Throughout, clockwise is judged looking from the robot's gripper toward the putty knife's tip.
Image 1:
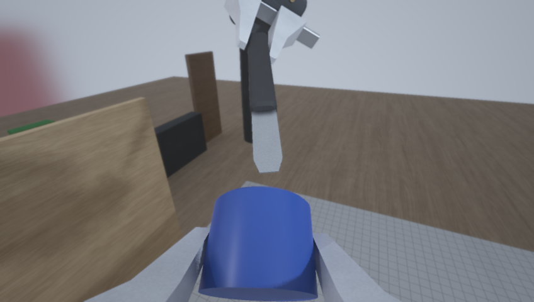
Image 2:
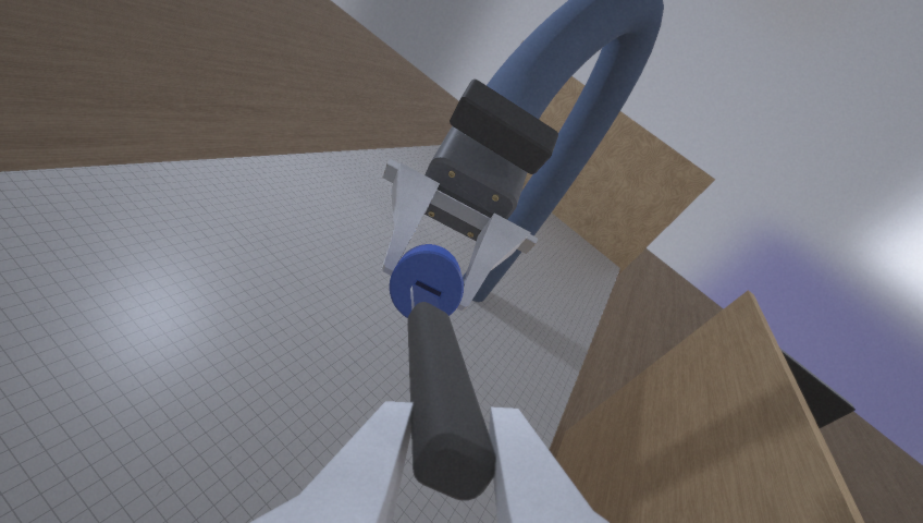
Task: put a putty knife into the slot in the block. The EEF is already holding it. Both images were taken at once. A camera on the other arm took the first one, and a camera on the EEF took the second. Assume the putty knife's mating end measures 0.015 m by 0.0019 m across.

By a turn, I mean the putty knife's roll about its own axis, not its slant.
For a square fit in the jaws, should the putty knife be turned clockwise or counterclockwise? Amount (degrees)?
counterclockwise, 29°
